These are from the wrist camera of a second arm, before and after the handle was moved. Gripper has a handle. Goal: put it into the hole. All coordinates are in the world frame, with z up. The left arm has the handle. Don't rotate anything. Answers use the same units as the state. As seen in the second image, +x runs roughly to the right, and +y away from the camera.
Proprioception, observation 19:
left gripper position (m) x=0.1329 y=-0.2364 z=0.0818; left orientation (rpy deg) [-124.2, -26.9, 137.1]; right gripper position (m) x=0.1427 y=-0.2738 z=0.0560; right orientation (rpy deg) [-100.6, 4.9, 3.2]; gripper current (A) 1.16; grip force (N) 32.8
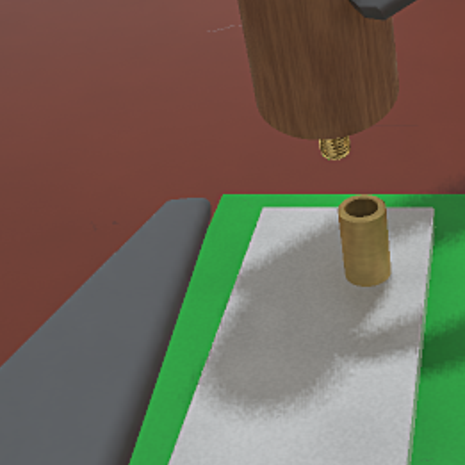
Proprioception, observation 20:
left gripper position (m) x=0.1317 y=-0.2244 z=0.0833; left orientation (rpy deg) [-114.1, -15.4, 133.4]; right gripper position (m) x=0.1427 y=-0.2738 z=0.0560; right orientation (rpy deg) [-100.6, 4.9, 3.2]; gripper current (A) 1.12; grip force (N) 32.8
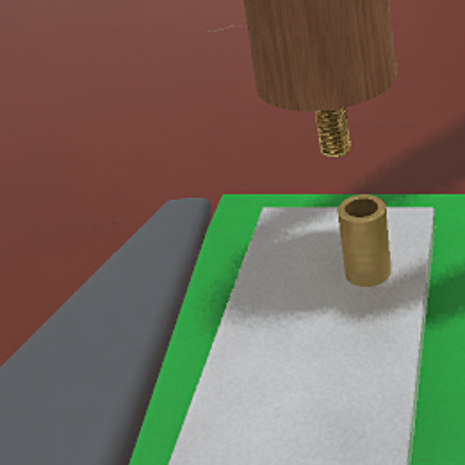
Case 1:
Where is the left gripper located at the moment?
x=0.1317 y=-0.2244 z=0.0833

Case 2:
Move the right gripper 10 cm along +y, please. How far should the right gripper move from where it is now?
x=0.0000 y=0.1000 z=0.0000

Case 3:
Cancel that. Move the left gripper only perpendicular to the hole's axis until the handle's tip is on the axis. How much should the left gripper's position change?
x=0.0044 y=-0.0042 z=0.0000

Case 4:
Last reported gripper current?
1.12 A
